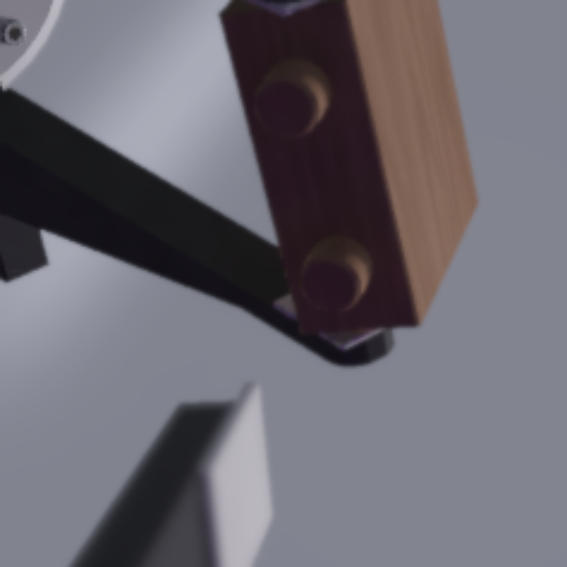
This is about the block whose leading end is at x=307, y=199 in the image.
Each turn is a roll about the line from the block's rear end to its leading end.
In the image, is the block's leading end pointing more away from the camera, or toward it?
toward

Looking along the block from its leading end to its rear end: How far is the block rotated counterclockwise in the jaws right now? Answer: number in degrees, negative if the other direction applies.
+4

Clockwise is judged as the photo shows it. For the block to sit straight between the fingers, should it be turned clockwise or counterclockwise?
clockwise
